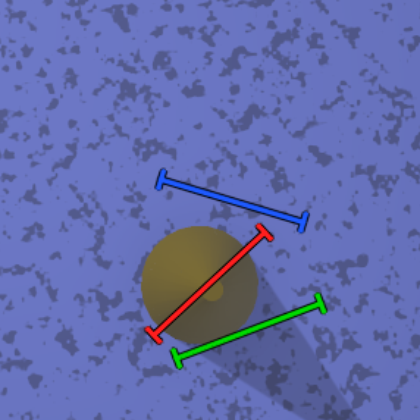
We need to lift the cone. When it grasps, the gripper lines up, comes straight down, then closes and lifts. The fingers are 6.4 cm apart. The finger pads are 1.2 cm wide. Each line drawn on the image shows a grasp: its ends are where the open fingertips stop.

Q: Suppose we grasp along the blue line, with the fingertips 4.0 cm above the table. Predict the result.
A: The fingers miss it, and close on air.
